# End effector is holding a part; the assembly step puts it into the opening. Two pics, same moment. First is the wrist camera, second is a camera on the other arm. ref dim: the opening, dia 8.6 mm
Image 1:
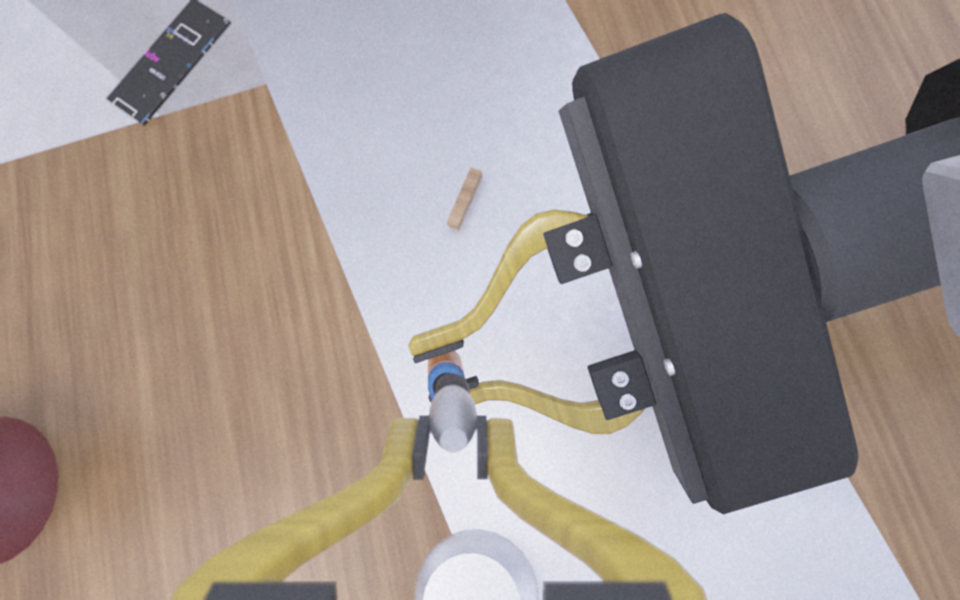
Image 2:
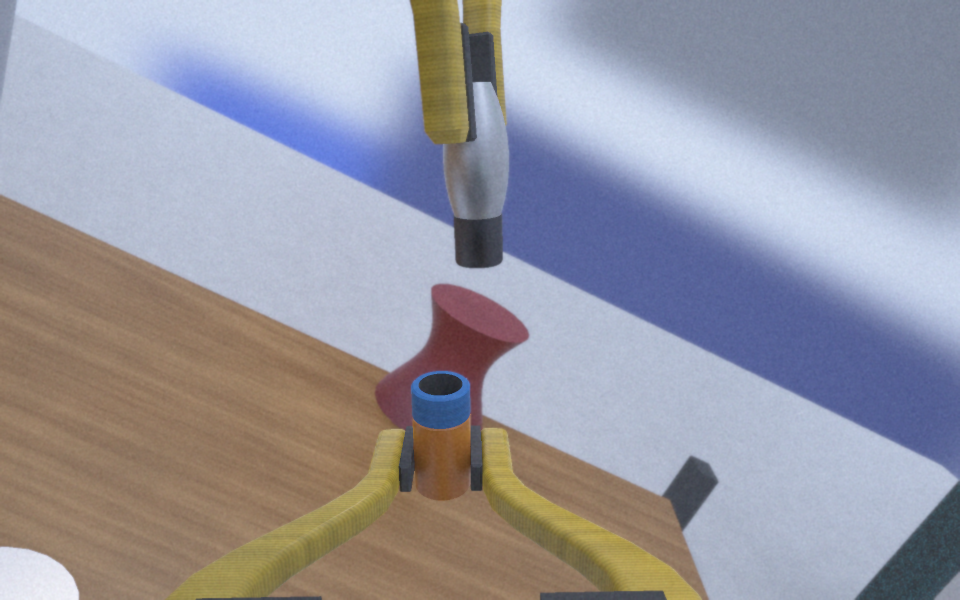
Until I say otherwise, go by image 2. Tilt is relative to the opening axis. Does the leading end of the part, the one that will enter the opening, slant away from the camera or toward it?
toward
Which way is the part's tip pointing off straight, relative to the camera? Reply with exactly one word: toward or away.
toward
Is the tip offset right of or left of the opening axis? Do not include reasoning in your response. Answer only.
Right
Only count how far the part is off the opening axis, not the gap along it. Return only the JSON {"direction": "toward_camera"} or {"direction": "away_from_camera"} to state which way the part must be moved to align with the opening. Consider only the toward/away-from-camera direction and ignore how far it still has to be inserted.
{"direction": "away_from_camera"}
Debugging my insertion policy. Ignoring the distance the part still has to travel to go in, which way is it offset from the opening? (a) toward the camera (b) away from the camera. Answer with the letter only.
a
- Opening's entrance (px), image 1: (447, 386)
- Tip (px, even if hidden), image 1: (452, 388)
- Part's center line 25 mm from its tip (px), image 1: (453, 430)
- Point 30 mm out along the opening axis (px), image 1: (451, 424)
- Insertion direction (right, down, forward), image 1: [-0.08, -0.18, 0.98]
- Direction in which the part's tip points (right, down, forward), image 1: [-0.05, -0.22, 0.97]
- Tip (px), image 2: (479, 262)
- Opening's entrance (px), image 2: (440, 384)
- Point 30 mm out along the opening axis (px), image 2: (436, 236)
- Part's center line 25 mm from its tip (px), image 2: (474, 114)
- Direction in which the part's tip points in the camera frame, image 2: [0.03, 0.94, 0.34]
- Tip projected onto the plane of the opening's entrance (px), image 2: (478, 392)
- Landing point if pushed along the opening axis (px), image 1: (448, 360)
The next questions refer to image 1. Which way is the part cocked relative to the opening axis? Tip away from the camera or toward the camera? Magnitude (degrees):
Toward, 2.4°
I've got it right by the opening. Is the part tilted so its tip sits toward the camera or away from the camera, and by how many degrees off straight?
Tip toward the camera, 2.4°
